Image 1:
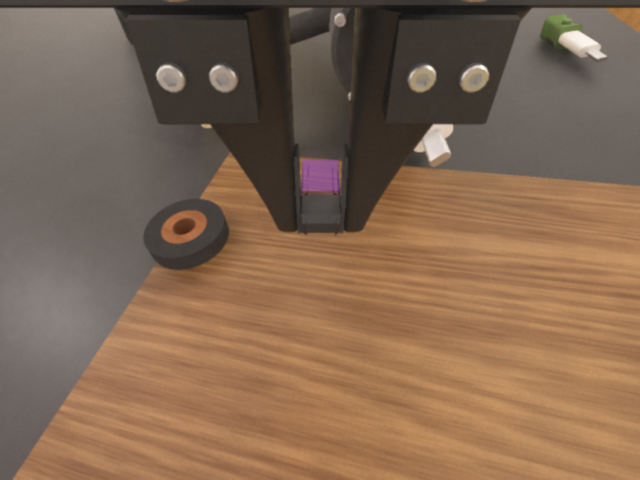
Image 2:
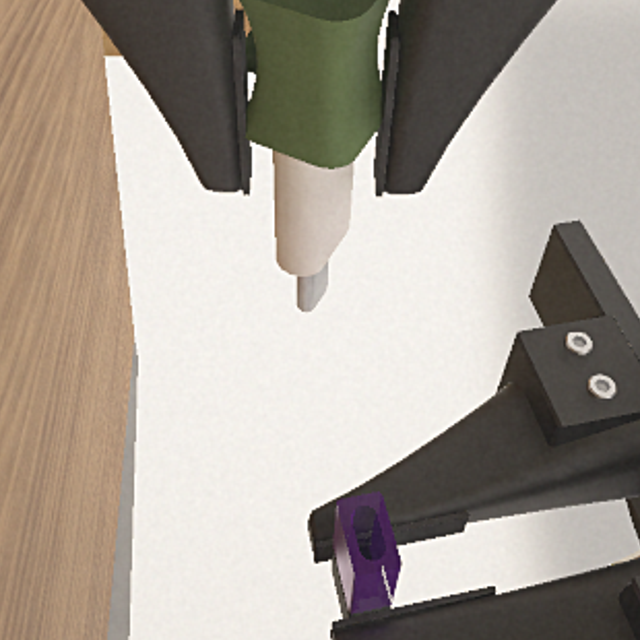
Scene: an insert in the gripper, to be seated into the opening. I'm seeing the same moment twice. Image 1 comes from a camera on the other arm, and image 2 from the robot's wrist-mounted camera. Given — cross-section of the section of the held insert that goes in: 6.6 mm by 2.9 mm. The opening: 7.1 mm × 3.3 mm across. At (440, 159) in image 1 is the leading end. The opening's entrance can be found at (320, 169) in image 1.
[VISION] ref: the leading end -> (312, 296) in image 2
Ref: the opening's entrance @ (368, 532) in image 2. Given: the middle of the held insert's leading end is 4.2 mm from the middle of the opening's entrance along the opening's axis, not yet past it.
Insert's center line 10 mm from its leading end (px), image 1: (433, 140)
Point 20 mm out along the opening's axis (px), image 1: (320, 131)
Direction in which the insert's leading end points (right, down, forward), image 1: [0.00, 0.72, -0.70]
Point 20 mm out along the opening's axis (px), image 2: (380, 456)
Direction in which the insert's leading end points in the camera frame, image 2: [-0.01, 0.68, 0.74]
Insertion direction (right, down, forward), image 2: [-0.01, 0.68, 0.74]
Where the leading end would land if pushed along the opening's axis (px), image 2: (311, 313)
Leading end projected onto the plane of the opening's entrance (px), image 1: (443, 168)
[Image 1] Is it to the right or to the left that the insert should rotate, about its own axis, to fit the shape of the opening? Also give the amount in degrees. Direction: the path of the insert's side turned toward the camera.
Right, 40.7°
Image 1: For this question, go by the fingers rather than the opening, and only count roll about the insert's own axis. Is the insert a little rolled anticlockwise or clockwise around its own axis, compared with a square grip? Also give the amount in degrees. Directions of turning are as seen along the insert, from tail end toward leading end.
Clockwise, 28.1°
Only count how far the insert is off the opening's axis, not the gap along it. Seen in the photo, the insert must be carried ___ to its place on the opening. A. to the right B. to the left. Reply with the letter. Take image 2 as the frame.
A
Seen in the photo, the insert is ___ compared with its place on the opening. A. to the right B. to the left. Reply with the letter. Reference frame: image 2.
B
